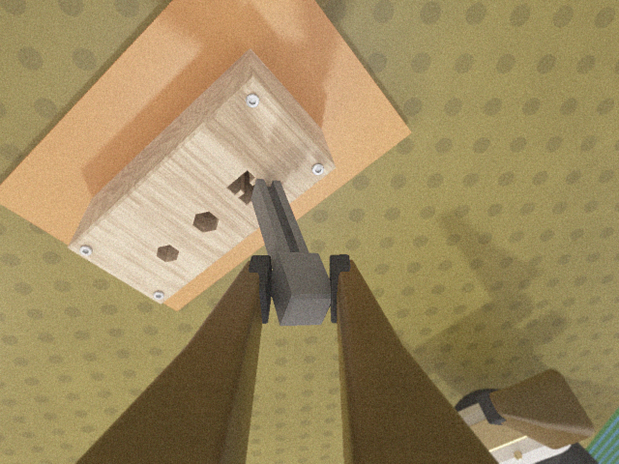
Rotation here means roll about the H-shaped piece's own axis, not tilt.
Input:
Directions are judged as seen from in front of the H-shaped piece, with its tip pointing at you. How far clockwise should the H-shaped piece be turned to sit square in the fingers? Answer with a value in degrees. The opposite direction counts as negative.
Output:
19

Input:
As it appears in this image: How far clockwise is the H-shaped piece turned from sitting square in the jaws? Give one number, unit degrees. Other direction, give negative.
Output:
19

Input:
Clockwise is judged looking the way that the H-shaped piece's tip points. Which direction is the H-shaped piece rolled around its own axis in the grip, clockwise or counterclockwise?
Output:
clockwise

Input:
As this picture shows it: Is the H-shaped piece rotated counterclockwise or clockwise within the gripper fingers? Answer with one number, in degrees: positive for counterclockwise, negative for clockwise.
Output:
-19

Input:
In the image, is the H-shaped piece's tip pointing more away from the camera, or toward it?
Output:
away
